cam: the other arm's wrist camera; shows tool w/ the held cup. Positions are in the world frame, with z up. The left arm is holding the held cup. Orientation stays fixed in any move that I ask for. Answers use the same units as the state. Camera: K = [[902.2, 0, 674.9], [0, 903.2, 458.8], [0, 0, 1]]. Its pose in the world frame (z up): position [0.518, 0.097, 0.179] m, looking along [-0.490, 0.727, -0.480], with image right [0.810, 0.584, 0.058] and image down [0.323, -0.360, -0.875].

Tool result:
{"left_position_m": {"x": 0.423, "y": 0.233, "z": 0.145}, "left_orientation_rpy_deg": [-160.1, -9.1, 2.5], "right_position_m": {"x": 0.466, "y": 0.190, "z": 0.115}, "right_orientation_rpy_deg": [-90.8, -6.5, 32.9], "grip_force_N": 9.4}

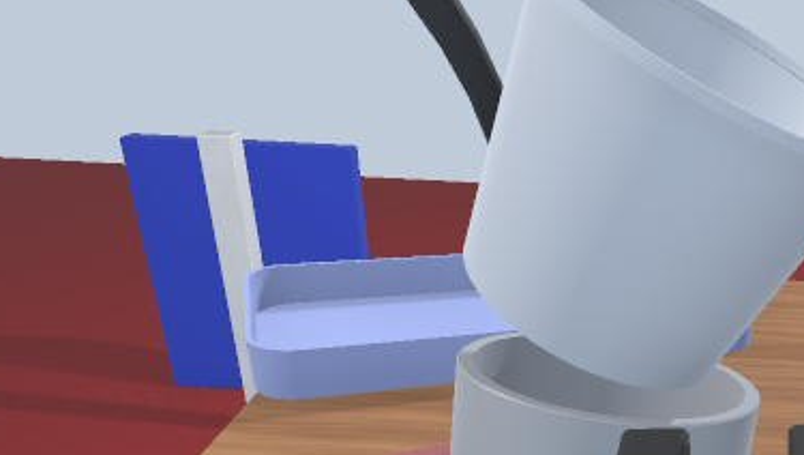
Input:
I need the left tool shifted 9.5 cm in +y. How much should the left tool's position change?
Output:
{"x": 0.000, "y": 0.095, "z": 0.000}
